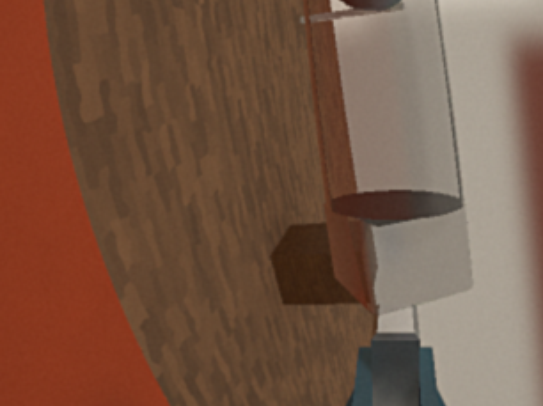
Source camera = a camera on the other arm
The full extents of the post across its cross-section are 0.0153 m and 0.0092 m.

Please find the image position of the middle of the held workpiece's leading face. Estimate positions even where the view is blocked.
(398, 283)
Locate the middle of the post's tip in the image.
(395, 317)
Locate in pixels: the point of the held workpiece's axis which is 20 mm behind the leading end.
(384, 172)
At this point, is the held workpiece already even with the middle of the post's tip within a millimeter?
No
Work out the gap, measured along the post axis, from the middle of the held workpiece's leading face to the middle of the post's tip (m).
0.0108
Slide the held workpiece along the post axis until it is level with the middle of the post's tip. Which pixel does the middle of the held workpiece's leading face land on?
(398, 336)
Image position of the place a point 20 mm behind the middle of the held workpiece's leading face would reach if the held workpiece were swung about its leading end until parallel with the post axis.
(398, 172)
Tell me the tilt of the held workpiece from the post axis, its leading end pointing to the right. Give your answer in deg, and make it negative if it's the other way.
7.0
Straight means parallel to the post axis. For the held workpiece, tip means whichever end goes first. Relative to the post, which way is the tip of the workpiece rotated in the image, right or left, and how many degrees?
Right, 7.0 degrees
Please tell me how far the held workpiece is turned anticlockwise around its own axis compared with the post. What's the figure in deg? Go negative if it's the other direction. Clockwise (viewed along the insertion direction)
22.3
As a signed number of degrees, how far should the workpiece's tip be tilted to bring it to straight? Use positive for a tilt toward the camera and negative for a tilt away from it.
-3.0°
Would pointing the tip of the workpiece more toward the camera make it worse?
Yes
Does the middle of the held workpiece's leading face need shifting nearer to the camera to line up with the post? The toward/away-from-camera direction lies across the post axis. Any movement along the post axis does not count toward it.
No
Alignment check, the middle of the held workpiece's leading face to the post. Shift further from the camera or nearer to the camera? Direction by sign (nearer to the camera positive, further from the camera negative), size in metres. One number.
-0.0082
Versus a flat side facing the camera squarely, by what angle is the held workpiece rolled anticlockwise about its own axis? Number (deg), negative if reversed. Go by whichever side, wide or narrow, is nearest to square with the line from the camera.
20.1
